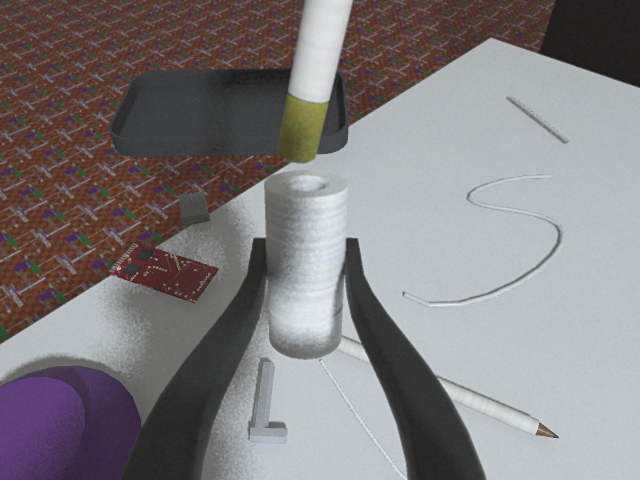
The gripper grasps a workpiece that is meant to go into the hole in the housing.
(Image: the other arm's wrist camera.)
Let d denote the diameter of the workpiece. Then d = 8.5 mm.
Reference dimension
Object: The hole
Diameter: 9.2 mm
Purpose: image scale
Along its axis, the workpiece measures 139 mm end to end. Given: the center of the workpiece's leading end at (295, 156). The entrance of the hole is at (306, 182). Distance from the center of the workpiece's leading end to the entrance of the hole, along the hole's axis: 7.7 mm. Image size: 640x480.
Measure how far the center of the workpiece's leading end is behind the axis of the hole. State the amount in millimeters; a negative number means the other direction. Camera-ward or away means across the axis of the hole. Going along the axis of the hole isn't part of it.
-4.9
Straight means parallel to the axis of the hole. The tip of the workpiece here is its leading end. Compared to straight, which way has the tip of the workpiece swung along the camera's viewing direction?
Away from the camera
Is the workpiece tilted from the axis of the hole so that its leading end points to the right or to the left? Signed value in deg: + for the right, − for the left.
-11.3
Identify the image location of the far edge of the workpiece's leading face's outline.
(296, 150)
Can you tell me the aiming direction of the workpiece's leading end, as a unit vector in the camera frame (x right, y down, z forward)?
[-0.22, 0.81, 0.55]
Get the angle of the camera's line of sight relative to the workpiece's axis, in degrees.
65.1
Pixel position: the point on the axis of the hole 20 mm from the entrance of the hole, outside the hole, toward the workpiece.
(306, 93)
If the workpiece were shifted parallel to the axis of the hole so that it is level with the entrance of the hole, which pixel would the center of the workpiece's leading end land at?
(295, 190)
